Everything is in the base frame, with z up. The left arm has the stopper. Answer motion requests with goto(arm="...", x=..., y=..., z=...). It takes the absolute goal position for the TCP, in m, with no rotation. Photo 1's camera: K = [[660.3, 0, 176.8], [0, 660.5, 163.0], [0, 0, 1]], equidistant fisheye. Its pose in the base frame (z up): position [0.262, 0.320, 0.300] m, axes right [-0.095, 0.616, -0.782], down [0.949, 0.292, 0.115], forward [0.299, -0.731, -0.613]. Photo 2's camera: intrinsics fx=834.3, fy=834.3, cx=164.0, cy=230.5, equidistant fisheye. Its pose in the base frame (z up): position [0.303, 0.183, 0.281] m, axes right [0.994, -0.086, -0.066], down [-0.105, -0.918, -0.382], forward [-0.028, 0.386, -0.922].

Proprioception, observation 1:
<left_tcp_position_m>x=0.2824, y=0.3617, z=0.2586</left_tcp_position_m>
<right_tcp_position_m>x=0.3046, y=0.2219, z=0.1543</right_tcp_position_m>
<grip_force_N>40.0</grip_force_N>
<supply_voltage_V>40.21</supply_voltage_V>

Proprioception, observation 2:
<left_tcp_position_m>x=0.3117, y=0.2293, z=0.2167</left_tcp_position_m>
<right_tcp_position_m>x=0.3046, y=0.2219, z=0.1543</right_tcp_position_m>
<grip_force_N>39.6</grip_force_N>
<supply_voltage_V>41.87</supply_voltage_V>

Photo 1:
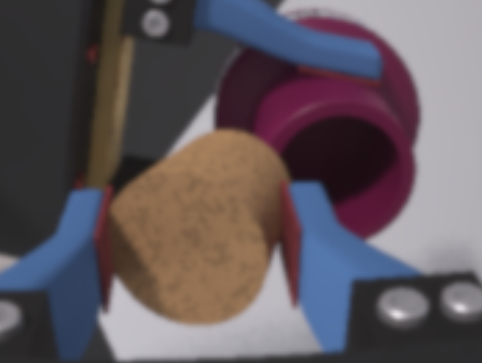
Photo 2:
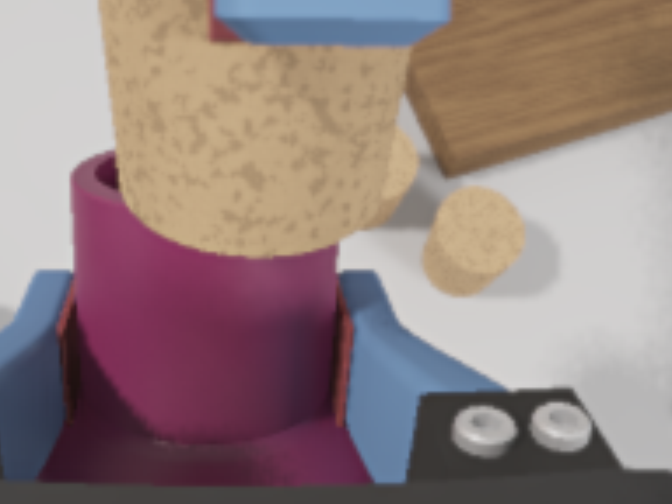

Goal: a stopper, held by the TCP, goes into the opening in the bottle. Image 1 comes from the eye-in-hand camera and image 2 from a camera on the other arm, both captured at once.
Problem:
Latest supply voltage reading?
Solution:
41.87 V
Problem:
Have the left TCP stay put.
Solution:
goto(arm="left", x=0.3117, y=0.2293, z=0.2167)
